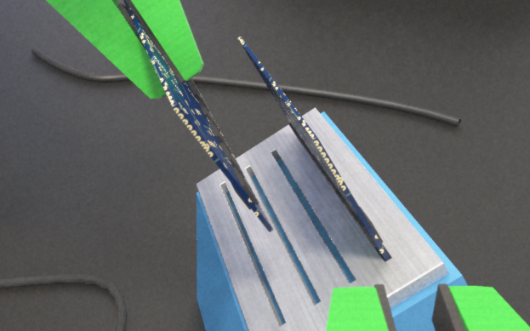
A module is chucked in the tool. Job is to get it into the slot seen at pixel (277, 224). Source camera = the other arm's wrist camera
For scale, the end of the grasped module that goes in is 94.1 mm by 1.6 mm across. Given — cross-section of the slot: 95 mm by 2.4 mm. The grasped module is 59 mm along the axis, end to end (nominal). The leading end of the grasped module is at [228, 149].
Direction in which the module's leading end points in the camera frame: [0.47, 0.61, 0.64]
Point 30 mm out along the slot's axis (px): [238, 169]
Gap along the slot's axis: 34.8 mm
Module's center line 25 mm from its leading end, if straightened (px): [192, 97]

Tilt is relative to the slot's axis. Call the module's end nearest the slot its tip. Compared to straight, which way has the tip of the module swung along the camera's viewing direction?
Away from the camera

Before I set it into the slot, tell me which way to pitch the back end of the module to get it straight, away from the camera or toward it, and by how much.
Away from the camera by 9°

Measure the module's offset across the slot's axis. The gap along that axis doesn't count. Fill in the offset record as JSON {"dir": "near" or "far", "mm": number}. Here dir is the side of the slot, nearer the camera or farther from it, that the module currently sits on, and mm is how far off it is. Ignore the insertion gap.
{"dir": "far", "mm": 8.1}

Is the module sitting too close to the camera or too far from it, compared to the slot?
Too far
